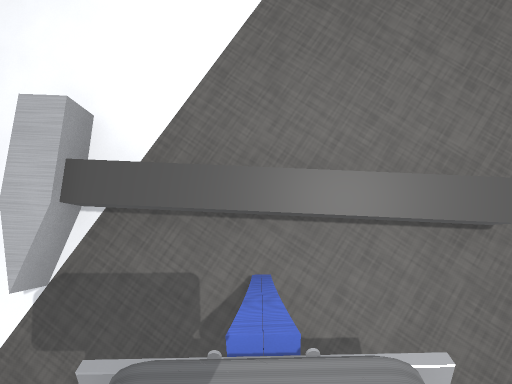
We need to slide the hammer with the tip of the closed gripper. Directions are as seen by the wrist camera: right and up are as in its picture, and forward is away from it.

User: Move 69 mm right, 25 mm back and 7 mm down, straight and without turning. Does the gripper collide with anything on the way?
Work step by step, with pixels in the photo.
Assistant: Path of the gripper's tip: (261, 277) to (410, 307)
Height above the table: 4 mm to 27 mm
Nothing is in the way.
Answer: No

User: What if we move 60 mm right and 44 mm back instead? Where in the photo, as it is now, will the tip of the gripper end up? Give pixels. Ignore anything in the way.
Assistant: (410, 308)
